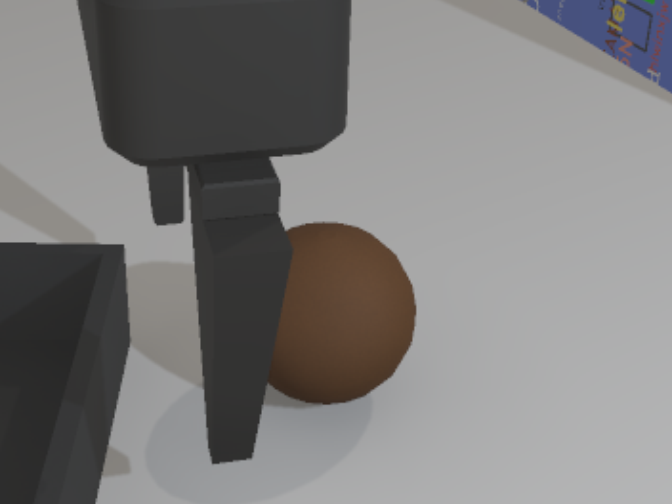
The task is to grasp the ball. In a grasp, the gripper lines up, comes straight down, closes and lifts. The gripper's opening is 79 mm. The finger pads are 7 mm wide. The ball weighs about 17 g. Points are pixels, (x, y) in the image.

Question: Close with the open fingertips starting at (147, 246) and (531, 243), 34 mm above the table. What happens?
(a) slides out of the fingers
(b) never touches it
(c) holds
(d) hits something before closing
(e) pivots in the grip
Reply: a
